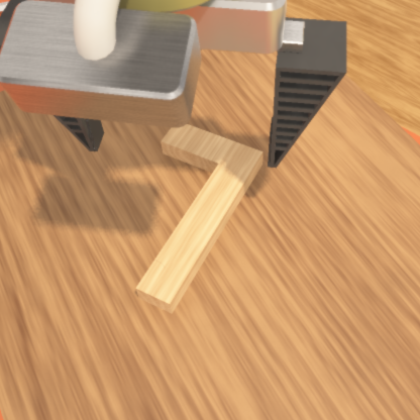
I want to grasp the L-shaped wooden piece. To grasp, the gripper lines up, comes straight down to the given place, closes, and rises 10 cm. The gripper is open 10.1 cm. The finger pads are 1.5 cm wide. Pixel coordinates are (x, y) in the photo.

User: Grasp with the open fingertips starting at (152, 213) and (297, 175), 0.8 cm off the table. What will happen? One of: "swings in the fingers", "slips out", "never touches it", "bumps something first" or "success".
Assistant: success
